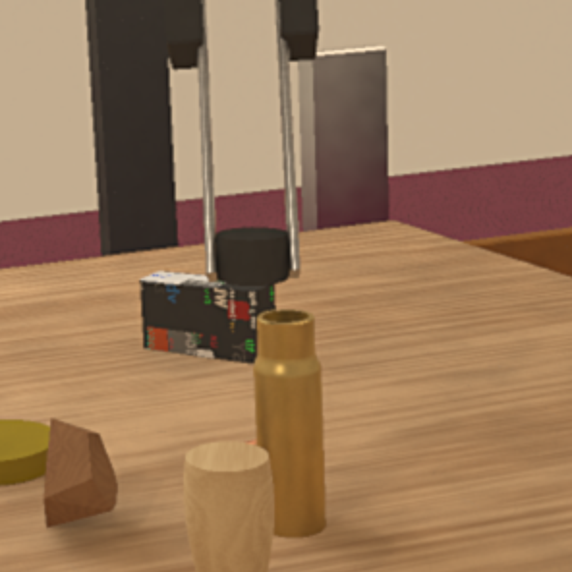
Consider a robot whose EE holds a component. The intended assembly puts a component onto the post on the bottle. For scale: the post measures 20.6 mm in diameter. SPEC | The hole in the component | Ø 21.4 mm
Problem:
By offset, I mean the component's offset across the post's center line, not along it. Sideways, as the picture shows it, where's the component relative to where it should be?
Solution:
Too far left
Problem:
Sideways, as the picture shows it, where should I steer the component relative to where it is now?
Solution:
Further right
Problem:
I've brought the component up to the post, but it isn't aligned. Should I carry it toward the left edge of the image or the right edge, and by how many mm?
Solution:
The right edge, 11.3 mm
